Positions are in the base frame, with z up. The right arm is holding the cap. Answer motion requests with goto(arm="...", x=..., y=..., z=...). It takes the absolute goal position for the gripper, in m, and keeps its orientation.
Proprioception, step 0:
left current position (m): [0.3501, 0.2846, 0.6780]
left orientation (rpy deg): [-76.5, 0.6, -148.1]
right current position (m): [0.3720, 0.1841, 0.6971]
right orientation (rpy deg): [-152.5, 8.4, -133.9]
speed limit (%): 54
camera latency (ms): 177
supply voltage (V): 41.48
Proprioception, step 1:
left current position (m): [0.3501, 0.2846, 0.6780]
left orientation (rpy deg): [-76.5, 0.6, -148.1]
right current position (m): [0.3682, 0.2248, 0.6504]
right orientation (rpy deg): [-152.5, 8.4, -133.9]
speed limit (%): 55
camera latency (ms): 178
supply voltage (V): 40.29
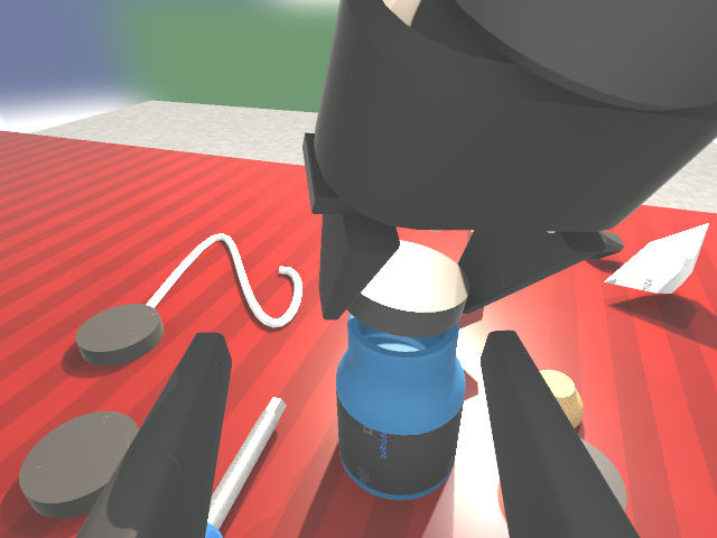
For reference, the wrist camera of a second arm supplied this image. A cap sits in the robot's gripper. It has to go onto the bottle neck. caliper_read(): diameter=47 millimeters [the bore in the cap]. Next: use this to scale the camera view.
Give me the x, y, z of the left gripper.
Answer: [0.3501, 0.2846, 0.6780]
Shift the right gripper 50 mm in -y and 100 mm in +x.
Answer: goto(arm="right", x=0.4682, y=0.1748, z=0.6504)
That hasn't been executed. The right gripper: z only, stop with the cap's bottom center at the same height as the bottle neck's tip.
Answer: goto(arm="right", x=0.3682, y=0.2248, z=0.6375)
